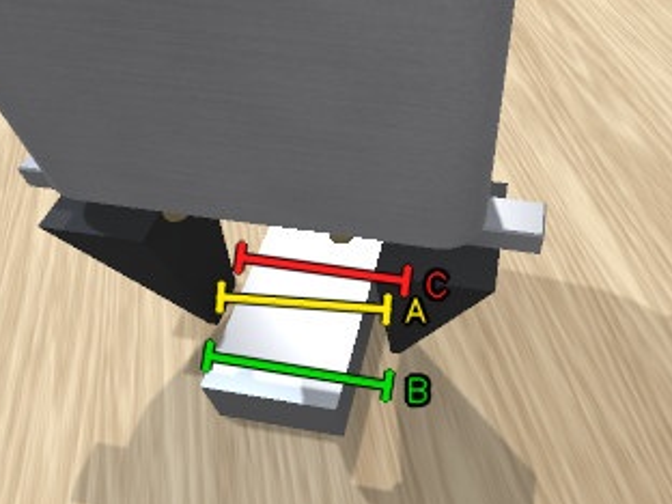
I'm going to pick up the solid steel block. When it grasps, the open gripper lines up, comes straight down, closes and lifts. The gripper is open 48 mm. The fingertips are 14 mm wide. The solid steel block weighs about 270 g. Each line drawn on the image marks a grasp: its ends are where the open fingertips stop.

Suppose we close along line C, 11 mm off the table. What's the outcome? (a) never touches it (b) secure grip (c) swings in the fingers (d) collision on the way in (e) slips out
b
